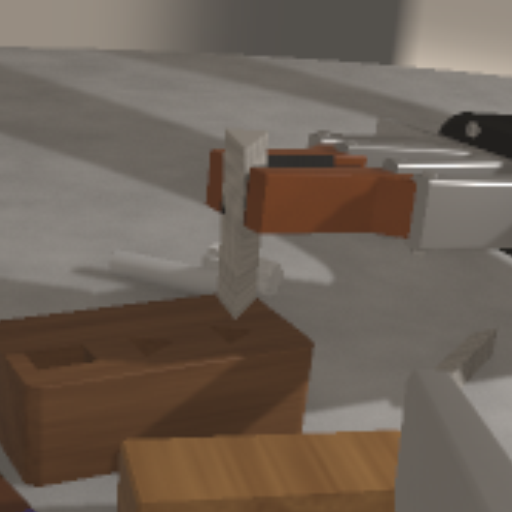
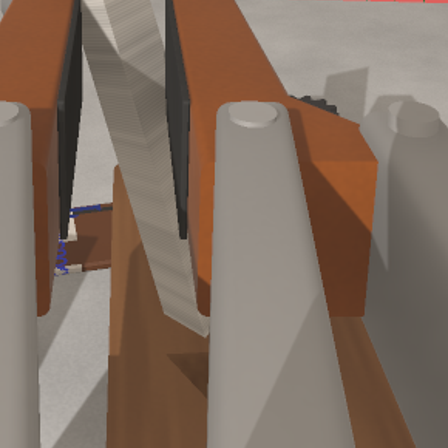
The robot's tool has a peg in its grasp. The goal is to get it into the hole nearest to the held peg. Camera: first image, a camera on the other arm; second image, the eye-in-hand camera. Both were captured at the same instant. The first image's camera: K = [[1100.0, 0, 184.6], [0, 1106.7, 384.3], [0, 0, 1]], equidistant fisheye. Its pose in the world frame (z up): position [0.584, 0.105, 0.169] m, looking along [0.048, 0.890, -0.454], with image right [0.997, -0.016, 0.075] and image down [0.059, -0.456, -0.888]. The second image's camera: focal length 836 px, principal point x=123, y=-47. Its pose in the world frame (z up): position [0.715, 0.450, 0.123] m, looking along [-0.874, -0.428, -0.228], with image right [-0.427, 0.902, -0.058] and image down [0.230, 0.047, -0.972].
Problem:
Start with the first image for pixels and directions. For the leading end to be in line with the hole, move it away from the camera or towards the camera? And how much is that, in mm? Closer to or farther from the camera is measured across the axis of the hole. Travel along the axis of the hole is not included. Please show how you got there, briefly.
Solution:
The first image: leading end at x=235, y=305, hole at x=230, y=333
The second image: leading end at x=202, y=314, hole at x=212, y=370
Let g be the gap along the axis, d the offset away from the first image's camera, and s the offset to the right in the first image
s ≈ 0.7 mm
In the first image it looks 8.6 mm out along the axis: 0.91 g + 0.41 d = 8.6
In the second image it looks -1.2 mm across the axis (right is positive): 0.89 d - 0.45 s = -1.2
Solving: g = 9.9 mm, d = -1.0 mm
Answer: away, 1.0 mm
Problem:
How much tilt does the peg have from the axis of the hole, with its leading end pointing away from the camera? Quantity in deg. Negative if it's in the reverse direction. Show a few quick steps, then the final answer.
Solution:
If it were straight, the peg would be seen about 67° from end-on
It's seen about 51° from end-on
Its rear end leans 67 - 51 = 16° towards the camera, so its leading end points away from the camera
Answer: +16
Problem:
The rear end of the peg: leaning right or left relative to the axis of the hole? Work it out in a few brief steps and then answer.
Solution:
Leading end at x=235, y=305
50 mm back along its center line: x=245, y=163
If it were straight, that would be at x=252, y=143
The difference has a component of 5.0 px left
At about 3.59 px/mm, that's 5.0 / 3.59 = 1.4 mm
Its rear end leans asin(1.4 / 50) = 2° that way, so its leading end points right
Answer: left
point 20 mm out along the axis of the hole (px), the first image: x=236, y=272
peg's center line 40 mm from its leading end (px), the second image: x=125, y=59
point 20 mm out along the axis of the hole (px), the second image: x=207, y=253
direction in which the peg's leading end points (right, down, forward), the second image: [0.29, 0.96, 0.05]
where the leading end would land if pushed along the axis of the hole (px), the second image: x=204, y=371
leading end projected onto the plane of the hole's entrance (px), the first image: x=232, y=334
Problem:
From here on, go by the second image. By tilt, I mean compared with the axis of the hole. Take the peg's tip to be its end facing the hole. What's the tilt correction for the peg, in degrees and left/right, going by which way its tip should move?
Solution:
14° left
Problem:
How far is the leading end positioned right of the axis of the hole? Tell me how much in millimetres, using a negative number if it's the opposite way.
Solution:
-1.2
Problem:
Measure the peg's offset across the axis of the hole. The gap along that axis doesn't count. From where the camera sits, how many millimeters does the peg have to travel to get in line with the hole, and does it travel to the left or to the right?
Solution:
1.2 mm, to the right
